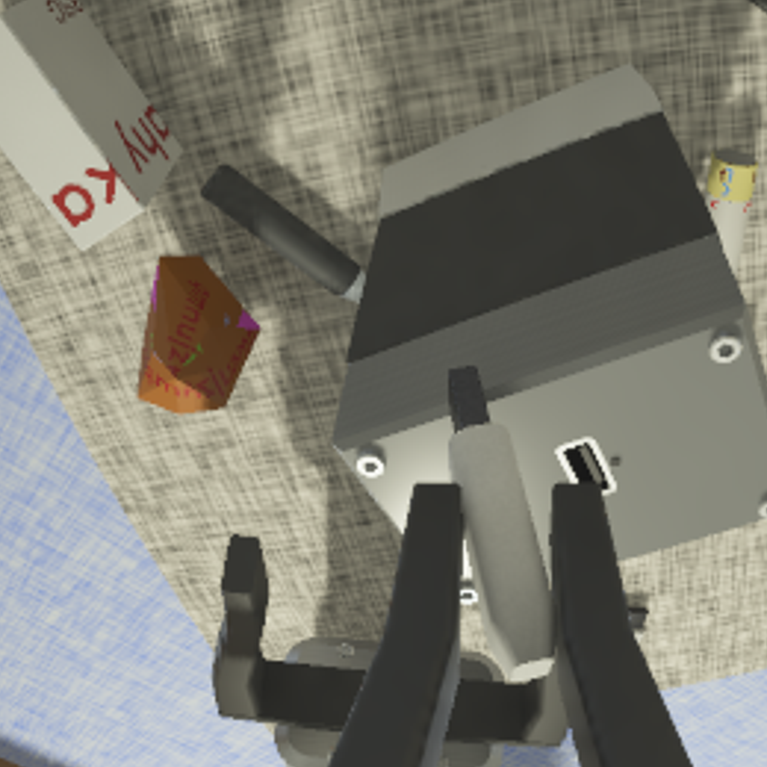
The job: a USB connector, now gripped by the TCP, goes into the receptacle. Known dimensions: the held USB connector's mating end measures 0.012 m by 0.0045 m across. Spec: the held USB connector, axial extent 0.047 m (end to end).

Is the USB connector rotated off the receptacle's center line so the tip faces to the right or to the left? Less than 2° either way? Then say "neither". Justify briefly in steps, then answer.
Tip at (462, 387)
30 mm back along its center line: (503, 557)
If it were straight, that would be at (455, 526)
The difference has a component of 43.5 px to the right
At about 7.11 px/mm, that's 43.5 / 7.11 = 6.1 mm
Its back end leans asin(6.1 / 30) = 12° that way, so its tip points to the left
Answer: left
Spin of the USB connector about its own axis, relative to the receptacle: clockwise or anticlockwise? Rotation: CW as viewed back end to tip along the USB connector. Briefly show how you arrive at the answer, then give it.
Across its tip, its midline runs from (448, 389) to (475, 385)
Matched to the receptacle, that would run from (449, 392) to (474, 382)
So it's rolled about 24° clockwise
Answer: clockwise
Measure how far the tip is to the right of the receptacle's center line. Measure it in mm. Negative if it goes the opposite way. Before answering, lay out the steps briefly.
Tip at (462, 387), receptacle at (587, 469)
Gap along the axis ≈ 2.3 mm
Pushed straight in, it lands at (462, 378)
Its miss has a component of 120.9 px to the left
Scale that way ≈ 5.83 px/mm
Offset = 120.9 / 5.83 = 20.7 mm
Answer: -20.7
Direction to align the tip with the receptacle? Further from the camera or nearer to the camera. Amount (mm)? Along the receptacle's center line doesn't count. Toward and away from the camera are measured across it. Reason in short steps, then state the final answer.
Tip at (462, 387), receptacle at (587, 469)
Gap along the axis ≈ 2.3 mm
Pushed straight in, it lands at (462, 378)
Its miss has a component of 95.9 px nearer to the camera
Scale that way ≈ 4.37 px/mm
Offset = 95.9 / 4.37 = 21.9 mm
Answer: further, 21.9 mm
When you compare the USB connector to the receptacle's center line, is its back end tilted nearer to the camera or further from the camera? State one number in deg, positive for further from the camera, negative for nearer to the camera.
19
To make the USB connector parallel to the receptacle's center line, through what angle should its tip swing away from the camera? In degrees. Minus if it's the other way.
19
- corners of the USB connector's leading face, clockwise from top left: (448, 368), (476, 364), (475, 404), (448, 409)
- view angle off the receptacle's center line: 45°
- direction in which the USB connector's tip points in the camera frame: [-0.22, -0.85, 0.49]
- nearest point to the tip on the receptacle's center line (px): (588, 478)
